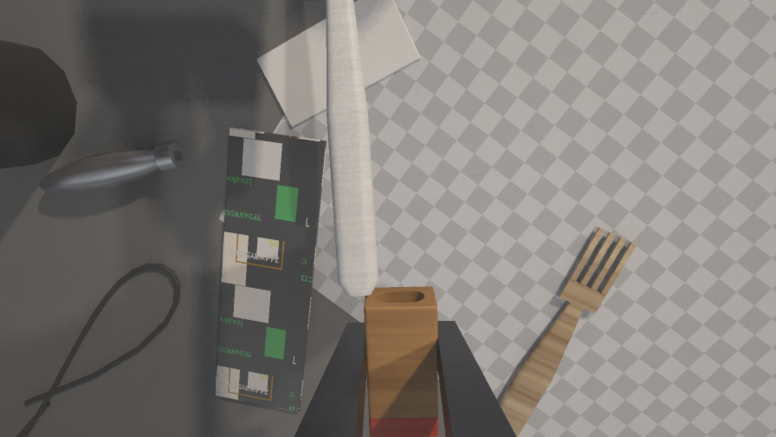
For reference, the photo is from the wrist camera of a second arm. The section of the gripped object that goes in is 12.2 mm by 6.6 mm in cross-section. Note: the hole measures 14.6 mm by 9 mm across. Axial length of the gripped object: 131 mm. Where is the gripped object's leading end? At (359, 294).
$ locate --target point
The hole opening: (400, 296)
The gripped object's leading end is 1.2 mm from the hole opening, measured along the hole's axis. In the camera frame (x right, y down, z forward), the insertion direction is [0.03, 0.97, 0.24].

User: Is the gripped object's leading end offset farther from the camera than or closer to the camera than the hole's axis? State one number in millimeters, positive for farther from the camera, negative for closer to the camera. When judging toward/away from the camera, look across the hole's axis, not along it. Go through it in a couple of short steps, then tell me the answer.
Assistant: Leading end at (359, 294), hole at (400, 296)
Gap along the axis ≈ 1.2 mm
Pushed straight in, it lands at (359, 298)
Its miss has a component of 0.2 px closer to the camera
Scale that way ≈ 1.35 px/mm
Offset = 0.2 / 1.35 = 0.1 mm
=> -0.1

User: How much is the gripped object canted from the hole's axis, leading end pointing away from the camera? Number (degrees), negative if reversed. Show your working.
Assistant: If it were straight, the gripped object would be seen about 67° from end-on
It's seen about 78° from end-on
Its rear end leans 78 - 67 = 11° farther from the camera, so its leading end points closer to the camera
=> -11

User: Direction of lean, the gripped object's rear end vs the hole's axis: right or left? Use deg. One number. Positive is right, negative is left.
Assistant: -2

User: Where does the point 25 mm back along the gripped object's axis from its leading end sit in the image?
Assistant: (353, 210)

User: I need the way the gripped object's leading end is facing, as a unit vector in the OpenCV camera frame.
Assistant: [0.06, 1.00, 0.05]
